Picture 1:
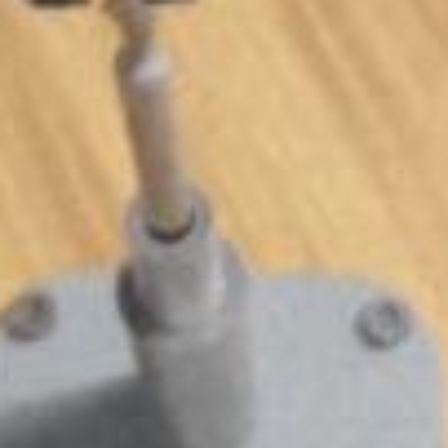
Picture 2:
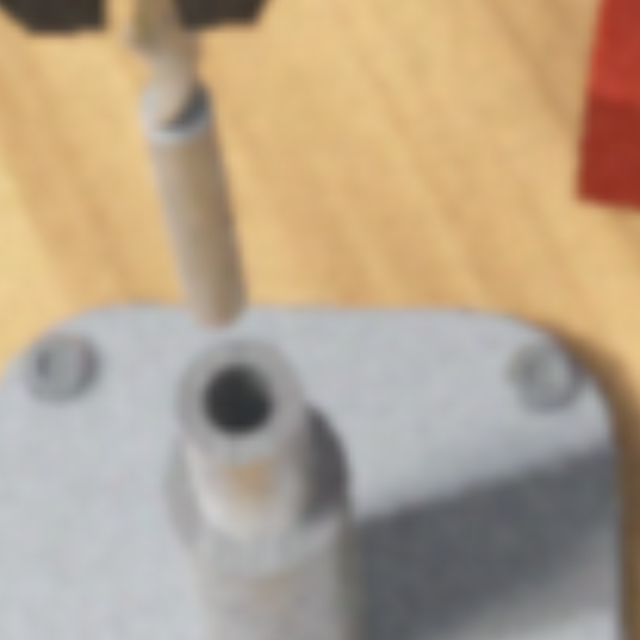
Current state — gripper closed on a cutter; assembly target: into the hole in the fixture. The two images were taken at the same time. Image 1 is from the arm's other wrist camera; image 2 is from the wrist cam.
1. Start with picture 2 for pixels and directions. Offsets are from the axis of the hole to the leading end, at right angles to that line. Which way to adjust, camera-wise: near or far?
Near.
